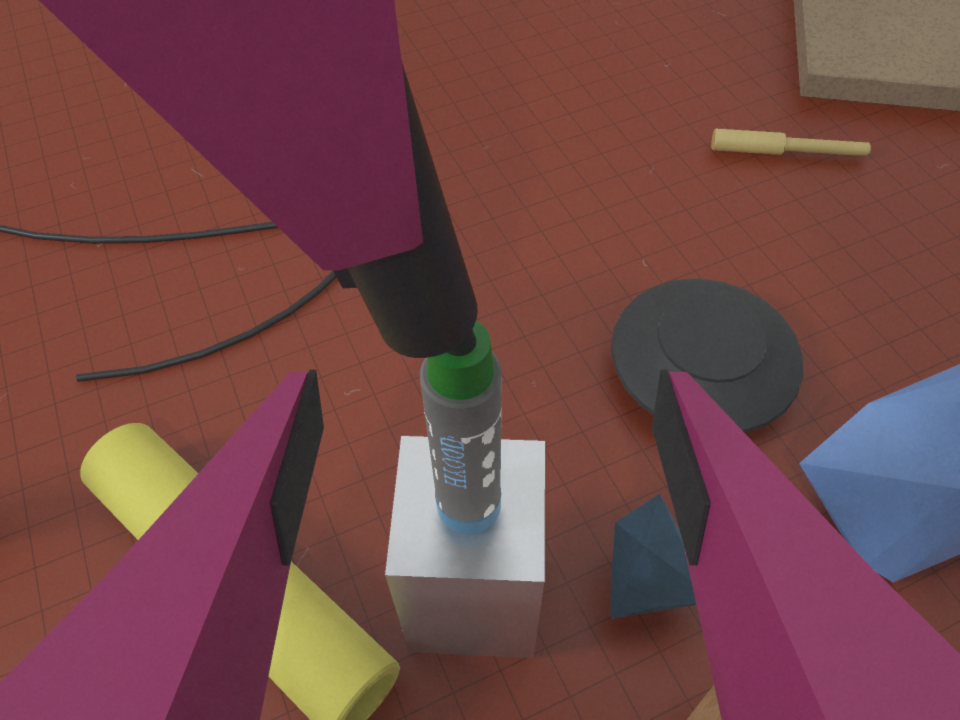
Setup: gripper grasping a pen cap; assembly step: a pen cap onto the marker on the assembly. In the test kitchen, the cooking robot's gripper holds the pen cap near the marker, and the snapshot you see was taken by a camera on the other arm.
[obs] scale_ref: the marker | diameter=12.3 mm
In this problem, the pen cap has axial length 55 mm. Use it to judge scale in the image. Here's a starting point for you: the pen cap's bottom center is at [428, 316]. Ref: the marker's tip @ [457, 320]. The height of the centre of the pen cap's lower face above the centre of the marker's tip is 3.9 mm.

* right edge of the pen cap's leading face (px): [477, 307]
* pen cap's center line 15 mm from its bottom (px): [404, 258]
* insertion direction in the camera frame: [0.01, 0.57, 0.82]
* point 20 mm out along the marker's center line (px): [452, 238]
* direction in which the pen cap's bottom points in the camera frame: [0.18, 0.53, 0.83]
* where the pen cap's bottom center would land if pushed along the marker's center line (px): [429, 330]
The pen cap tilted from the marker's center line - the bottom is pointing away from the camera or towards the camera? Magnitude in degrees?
away, 0.8°
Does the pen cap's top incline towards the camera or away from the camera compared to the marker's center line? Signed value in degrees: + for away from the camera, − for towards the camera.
-0.8
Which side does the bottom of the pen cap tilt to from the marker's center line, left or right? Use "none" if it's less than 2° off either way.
right
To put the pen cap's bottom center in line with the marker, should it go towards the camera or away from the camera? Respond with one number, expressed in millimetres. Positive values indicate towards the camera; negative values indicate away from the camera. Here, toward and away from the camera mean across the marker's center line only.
-1.8
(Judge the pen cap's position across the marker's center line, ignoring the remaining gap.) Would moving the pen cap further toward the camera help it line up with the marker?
No
